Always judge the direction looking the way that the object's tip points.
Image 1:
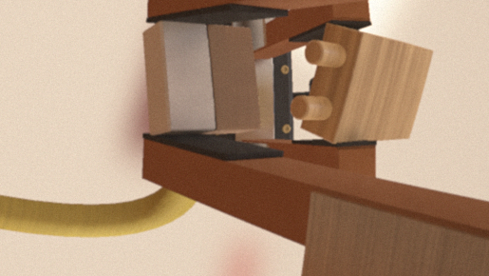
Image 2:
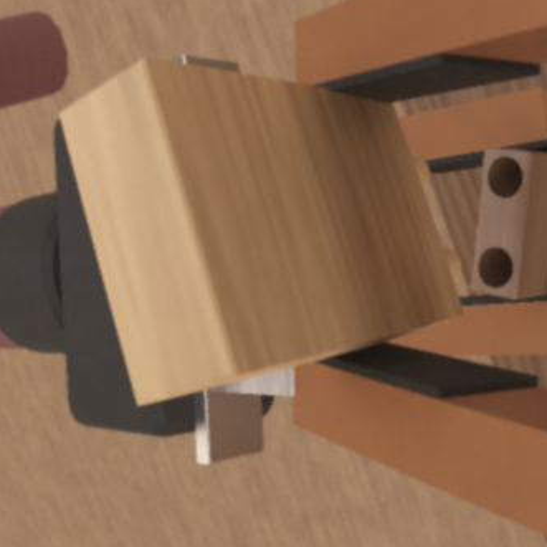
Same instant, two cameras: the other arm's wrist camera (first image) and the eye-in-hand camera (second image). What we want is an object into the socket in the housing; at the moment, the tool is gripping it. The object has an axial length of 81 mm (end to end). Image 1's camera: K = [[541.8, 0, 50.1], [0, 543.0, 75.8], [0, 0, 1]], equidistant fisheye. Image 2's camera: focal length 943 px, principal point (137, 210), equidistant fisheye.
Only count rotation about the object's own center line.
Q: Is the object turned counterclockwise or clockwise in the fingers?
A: counterclockwise
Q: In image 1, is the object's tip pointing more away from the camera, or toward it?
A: toward
